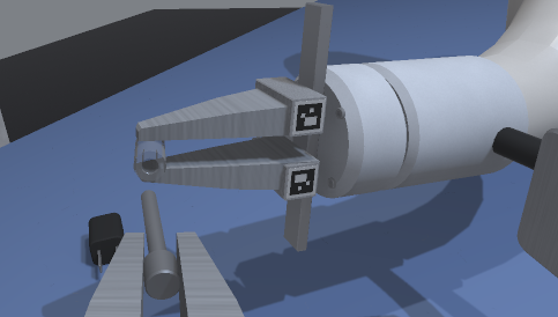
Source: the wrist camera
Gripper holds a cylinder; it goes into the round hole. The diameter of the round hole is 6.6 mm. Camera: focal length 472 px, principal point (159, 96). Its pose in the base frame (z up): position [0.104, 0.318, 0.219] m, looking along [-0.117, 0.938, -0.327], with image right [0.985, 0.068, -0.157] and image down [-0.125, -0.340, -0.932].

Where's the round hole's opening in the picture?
(149, 166)

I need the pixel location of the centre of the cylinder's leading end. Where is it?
(148, 195)

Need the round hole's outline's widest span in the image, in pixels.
16 px

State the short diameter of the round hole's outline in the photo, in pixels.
14 px

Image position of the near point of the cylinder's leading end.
(148, 190)

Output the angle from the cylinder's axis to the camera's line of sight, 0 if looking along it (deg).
33°

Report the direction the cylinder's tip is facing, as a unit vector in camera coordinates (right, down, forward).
[-0.11, -0.34, 0.93]

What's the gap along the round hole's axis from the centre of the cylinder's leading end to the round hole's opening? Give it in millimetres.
22.3 mm

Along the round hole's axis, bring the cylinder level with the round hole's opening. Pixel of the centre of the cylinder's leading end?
(148, 168)

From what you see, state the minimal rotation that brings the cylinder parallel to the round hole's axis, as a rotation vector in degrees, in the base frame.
[-4, 0, -5]

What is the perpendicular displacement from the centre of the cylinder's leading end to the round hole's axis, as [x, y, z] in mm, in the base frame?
[0.7, 0.1, 1.0]

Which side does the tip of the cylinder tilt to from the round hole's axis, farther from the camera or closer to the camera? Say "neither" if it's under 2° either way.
closer

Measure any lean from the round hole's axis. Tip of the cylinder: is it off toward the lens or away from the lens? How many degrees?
Toward the lens, 3°

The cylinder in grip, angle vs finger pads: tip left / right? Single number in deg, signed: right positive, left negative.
-6

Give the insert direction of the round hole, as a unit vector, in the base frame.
[-0.09, 1.00, -0.03]

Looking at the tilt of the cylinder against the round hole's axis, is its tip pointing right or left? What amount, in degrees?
left, 6°

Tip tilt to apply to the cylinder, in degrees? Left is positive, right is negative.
-6°

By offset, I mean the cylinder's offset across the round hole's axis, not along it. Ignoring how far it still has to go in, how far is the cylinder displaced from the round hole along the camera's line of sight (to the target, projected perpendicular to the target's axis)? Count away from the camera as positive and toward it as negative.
+1.1 mm
